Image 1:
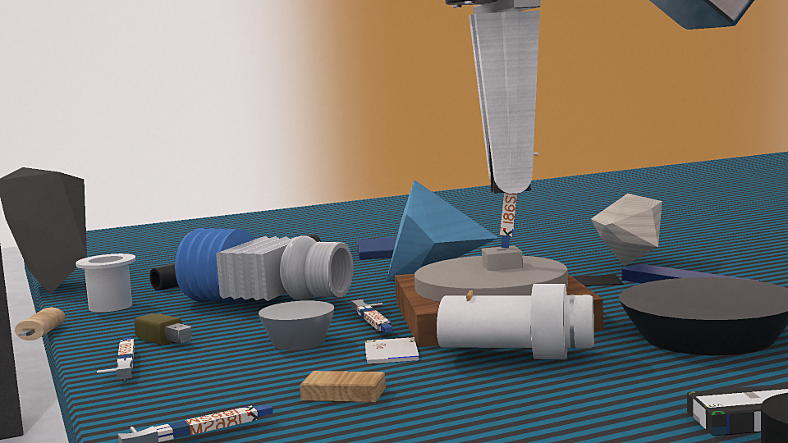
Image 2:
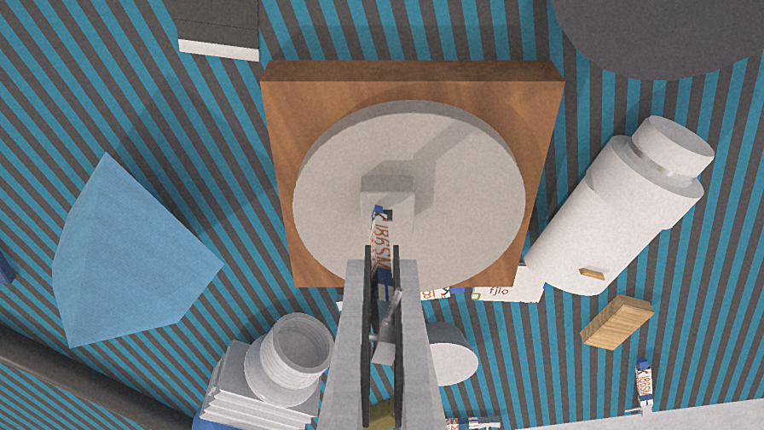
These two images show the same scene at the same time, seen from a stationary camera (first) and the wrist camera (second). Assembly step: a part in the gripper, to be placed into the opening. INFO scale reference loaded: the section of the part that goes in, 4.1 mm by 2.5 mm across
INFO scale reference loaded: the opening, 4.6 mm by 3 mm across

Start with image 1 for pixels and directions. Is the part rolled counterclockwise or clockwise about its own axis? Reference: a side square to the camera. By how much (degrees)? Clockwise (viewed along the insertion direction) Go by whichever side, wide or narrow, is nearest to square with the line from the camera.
Unclear from this view: somewhere between 38 degrees clockwise and 22 degrees counterclockwise. A closer look or another angle would help.
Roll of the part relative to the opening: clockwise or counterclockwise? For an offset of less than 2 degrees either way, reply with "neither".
clockwise
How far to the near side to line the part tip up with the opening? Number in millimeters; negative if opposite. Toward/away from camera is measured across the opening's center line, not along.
3.8
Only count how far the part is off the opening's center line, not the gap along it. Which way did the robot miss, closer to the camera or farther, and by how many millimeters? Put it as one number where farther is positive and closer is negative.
+3.8 mm
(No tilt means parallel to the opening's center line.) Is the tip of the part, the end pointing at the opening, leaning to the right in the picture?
No
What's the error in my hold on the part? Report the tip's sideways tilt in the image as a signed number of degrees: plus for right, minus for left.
-8°
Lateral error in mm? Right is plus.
1.7 mm
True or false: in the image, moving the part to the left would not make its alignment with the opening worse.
True
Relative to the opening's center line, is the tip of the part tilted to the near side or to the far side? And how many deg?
1 degree to the far side
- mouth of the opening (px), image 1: (501, 249)
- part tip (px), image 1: (504, 247)
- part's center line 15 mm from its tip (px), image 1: (507, 219)
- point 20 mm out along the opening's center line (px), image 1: (500, 212)
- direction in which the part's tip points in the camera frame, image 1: [-0.08, 0.98, 0.18]
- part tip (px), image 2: (377, 210)
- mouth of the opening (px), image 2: (387, 215)
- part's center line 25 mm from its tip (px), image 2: (379, 258)
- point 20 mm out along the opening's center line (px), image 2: (388, 260)
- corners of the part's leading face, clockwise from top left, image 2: (374, 204), (382, 206), (379, 216), (371, 215)
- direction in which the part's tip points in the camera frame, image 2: [-0.04, -0.53, 0.85]
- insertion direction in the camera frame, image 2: [0.00, -0.64, 0.77]
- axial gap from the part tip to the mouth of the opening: 0.4 mm
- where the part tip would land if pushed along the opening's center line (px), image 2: (377, 209)
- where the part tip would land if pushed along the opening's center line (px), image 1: (504, 248)
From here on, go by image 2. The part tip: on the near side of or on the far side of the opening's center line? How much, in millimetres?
2.5 mm to the near side
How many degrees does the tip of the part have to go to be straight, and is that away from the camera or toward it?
8°, toward the camera
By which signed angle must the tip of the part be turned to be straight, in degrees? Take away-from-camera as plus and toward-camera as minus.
-8°
